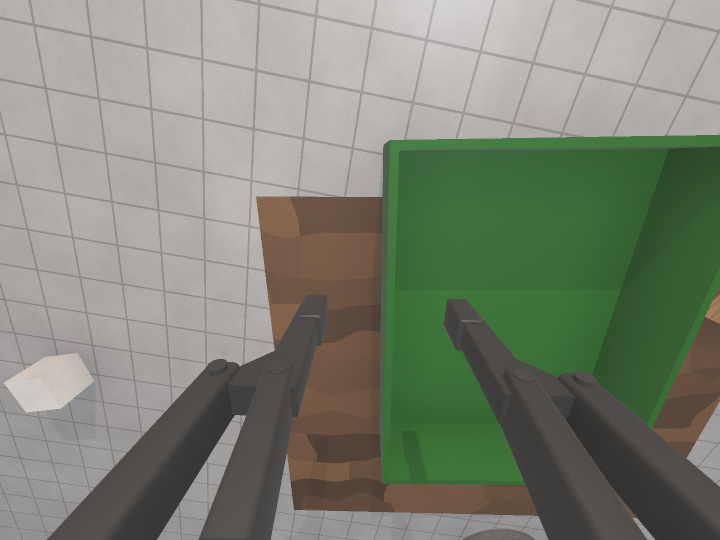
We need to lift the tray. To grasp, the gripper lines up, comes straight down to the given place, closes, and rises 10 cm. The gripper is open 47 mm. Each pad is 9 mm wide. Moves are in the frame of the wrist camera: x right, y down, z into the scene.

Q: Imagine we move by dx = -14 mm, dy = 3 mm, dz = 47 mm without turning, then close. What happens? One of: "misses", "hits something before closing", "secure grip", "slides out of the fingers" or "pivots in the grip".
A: secure grip

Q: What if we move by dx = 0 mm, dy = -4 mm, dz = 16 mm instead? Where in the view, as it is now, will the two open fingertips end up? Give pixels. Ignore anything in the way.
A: [331, 294] and [434, 297]

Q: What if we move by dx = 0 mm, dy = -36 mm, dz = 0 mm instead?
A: [327, 219] and [445, 222]

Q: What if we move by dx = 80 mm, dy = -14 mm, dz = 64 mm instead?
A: [467, 272] and [543, 274]

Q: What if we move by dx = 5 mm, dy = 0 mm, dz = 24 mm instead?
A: [343, 301] and [440, 304]

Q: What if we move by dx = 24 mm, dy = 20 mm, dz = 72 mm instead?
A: [376, 324] and [449, 326]

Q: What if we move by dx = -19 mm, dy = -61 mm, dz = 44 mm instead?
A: [302, 188] and [387, 190]

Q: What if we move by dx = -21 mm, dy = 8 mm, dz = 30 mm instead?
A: [293, 315] and [386, 318]

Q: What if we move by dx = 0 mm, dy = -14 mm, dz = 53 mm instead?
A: [337, 271] and [418, 274]
